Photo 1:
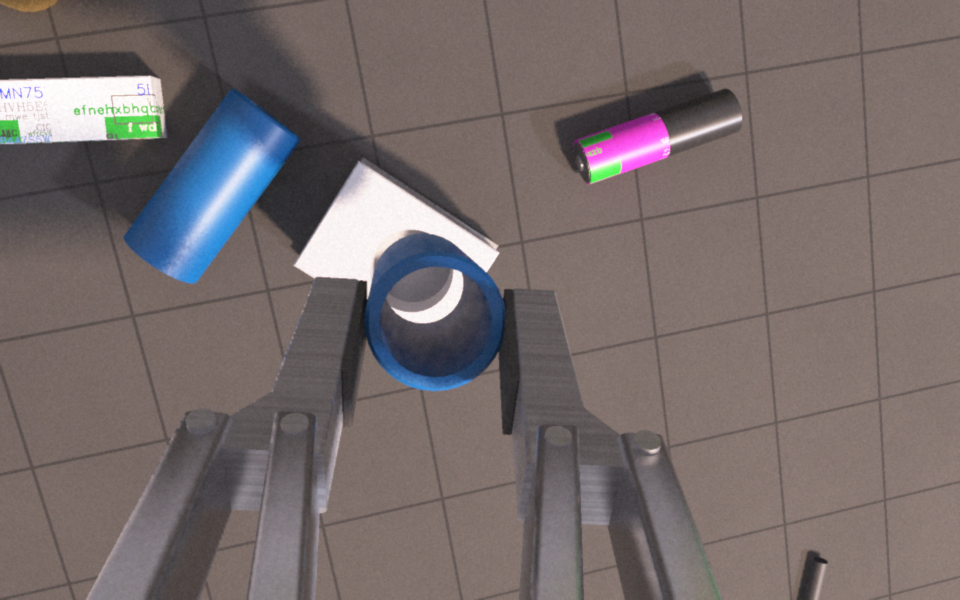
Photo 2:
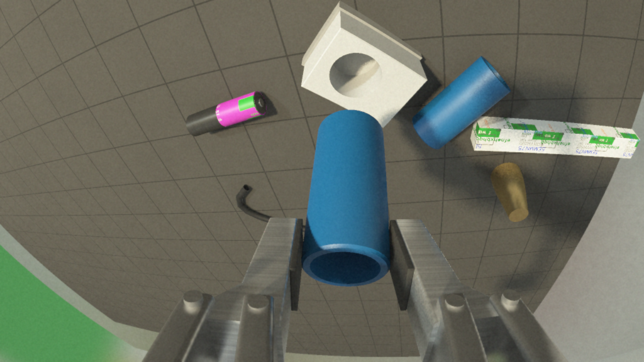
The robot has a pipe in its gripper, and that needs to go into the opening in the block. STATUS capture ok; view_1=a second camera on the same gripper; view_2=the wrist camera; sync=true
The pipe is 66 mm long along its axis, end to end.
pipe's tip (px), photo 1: [423, 283]
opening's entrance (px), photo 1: [411, 271]
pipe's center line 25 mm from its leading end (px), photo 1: [427, 295]
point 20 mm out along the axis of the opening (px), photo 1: [410, 277]
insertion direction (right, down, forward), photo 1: [-0.07, -0.14, 0.99]
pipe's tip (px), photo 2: [350, 135]
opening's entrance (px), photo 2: [355, 76]
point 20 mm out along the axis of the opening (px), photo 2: [357, 95]
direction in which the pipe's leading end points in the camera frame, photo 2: [0.08, -0.75, 0.66]
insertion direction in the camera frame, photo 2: [0.04, -0.75, 0.66]
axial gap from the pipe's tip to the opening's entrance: 50 mm
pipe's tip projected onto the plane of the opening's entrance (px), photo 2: [348, 78]
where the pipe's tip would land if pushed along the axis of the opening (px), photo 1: [423, 266]
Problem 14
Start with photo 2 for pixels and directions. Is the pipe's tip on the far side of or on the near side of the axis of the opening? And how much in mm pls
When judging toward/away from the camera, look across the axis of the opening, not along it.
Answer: 1 mm to the far side
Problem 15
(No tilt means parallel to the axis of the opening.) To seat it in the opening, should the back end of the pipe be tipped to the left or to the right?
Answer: right
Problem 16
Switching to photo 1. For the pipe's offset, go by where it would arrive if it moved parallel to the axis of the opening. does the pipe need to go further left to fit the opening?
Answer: yes
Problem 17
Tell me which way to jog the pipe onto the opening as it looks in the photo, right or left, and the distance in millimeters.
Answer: Left, 4 millimeters
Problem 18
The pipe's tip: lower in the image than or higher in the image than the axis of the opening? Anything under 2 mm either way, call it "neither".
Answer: neither
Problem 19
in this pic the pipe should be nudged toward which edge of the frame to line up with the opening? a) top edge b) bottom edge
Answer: b
